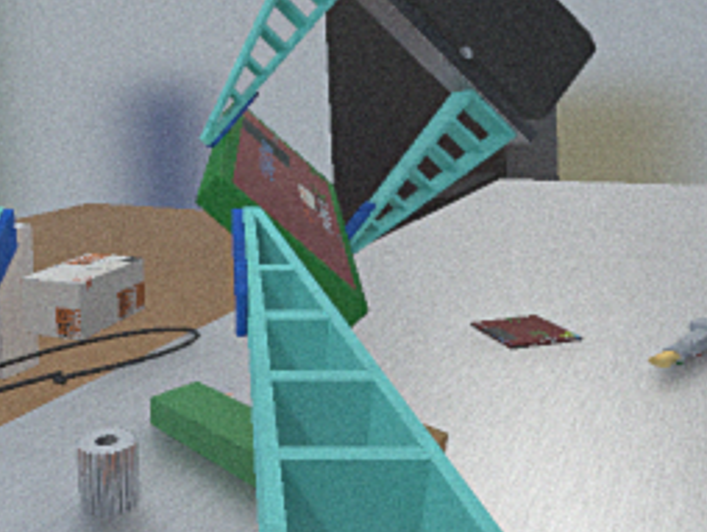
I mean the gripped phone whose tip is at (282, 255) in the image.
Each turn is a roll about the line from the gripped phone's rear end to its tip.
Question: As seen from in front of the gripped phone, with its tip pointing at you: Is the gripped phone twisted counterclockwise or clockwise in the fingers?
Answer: counterclockwise
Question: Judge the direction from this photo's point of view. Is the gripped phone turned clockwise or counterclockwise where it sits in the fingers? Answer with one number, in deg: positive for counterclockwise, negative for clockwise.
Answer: 2
